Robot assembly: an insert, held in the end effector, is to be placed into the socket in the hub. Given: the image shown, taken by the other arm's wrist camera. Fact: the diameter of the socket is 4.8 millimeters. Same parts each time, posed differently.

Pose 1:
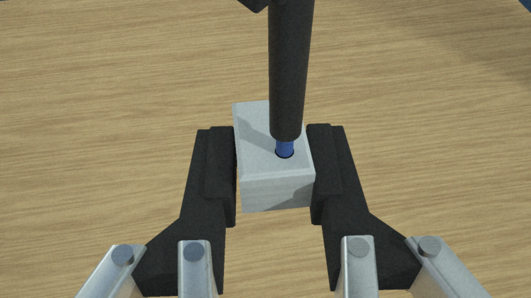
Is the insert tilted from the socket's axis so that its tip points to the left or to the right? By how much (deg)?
0°

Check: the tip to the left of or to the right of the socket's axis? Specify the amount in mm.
0 mm

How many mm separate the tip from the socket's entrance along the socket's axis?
0 mm

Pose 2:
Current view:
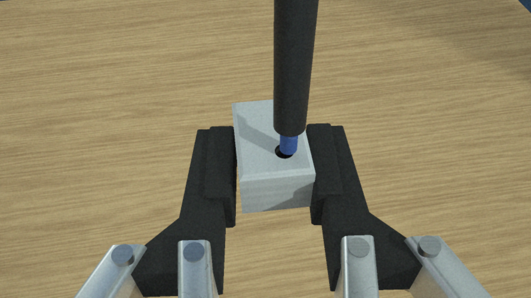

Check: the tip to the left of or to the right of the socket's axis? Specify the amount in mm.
Right, 1 mm

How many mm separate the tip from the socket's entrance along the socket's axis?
2 mm

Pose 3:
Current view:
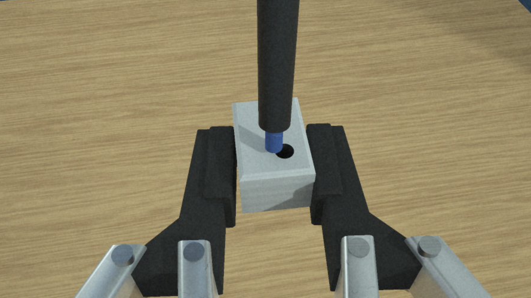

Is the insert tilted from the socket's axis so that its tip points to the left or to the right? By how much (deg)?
Left, 1°

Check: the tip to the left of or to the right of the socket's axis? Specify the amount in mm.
Left, 3 mm

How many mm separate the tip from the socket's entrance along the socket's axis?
1 mm

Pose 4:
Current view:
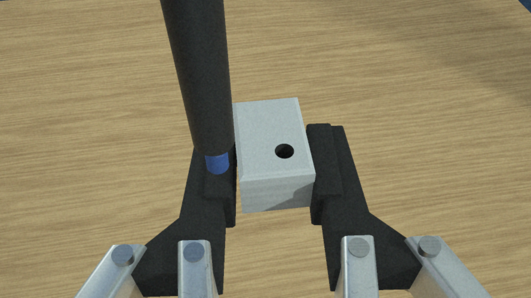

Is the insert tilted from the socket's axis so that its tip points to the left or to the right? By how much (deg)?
0°

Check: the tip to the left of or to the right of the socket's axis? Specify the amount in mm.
Left, 14 mm

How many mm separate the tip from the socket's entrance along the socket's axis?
16 mm

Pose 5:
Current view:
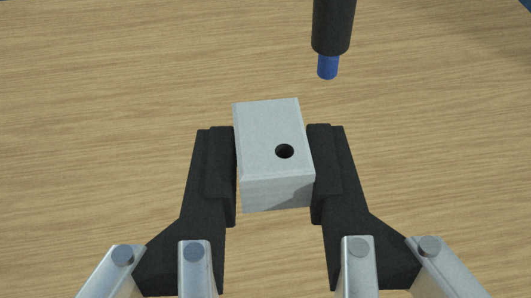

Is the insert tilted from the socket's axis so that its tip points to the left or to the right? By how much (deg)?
Right, 1°

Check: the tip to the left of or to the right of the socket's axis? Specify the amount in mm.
Right, 8 mm

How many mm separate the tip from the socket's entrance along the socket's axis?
22 mm

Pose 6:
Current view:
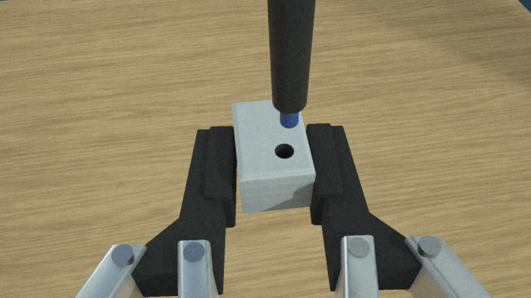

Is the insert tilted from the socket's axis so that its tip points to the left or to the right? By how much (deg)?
Right, 1°

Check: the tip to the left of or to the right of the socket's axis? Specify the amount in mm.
Right, 1 mm

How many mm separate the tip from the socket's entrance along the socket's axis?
10 mm

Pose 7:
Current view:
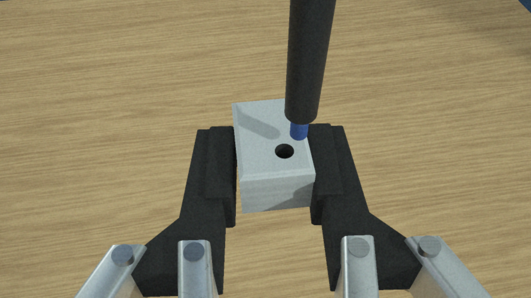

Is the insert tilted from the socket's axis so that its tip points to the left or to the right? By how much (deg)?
Left, 1°

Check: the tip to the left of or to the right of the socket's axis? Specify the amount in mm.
Right, 3 mm

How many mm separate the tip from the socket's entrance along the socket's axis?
4 mm

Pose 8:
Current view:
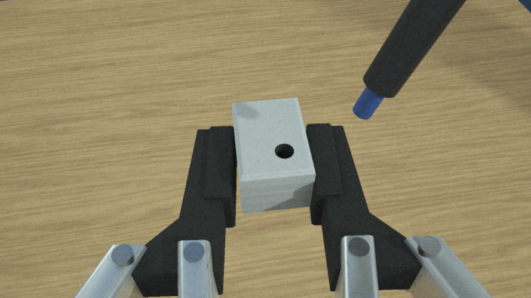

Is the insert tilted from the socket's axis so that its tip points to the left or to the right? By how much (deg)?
Left, 18°

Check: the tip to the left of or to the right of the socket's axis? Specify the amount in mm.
Right, 16 mm

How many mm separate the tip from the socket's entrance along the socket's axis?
16 mm
